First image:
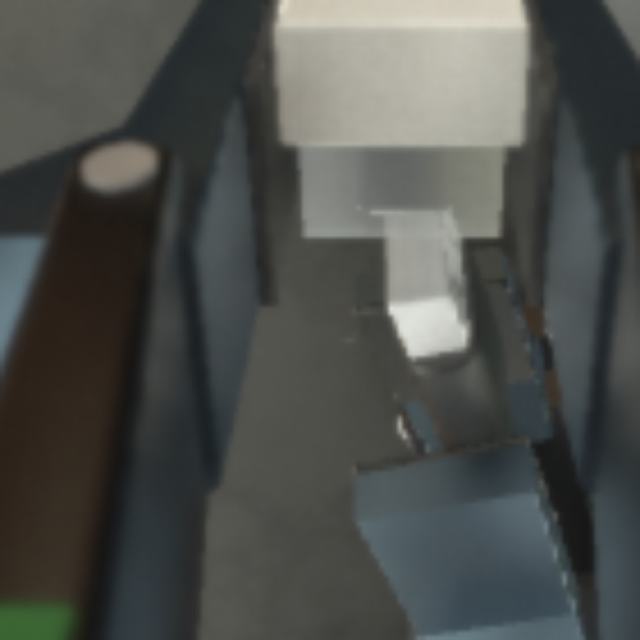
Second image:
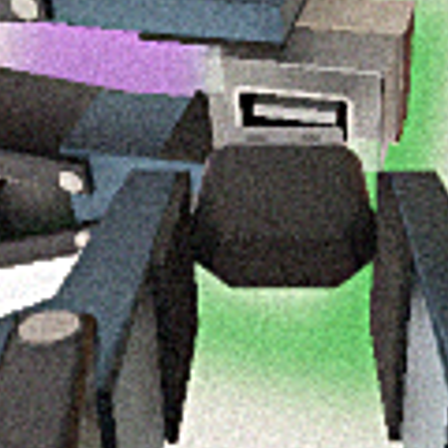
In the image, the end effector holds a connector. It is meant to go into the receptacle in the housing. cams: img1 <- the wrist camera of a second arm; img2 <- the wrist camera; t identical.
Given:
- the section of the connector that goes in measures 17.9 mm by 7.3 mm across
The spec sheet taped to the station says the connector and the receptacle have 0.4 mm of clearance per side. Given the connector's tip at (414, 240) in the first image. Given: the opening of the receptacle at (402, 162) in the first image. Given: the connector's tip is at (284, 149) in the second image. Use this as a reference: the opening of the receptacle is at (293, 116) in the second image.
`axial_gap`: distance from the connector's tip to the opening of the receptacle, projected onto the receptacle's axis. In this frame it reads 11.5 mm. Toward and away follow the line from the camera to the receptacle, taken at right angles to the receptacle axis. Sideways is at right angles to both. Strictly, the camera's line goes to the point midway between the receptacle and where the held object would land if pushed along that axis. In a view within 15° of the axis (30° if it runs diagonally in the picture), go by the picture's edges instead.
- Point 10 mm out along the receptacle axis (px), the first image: (402, 237)
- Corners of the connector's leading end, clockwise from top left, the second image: (226, 127), (342, 127), (341, 171), (227, 171)
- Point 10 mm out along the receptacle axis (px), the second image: (277, 150)
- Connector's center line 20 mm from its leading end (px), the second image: (284, 201)
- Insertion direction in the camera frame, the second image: [0.25, -0.63, 0.73]
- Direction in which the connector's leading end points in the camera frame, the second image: [-0.01, -0.43, 0.90]
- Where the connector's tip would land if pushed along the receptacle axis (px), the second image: (302, 110)
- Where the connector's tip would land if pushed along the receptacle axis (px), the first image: (415, 155)
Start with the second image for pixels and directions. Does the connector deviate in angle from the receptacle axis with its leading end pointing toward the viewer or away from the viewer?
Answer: Away
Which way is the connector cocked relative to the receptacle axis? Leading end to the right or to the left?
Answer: Left
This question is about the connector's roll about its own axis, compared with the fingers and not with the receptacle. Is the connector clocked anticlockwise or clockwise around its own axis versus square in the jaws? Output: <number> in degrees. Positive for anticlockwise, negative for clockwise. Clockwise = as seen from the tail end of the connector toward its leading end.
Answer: 0
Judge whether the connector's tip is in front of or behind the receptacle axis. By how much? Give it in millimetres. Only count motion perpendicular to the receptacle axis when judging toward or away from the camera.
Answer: In front, 1.9 mm
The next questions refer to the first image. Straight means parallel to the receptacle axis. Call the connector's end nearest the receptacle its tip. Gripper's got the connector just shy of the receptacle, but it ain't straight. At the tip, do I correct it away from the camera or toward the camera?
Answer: Away
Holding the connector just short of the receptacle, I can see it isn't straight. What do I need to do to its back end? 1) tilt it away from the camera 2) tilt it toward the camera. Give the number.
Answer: 2
